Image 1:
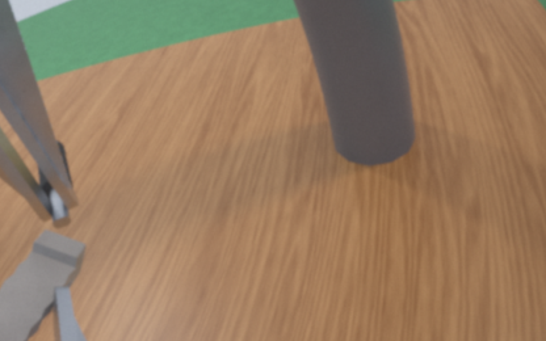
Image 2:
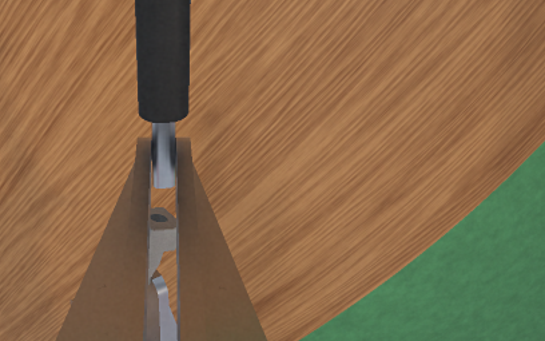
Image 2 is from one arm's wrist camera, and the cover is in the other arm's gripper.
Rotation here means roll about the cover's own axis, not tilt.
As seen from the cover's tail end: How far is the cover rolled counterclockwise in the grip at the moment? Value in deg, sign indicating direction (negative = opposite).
-6
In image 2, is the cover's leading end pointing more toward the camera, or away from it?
Toward
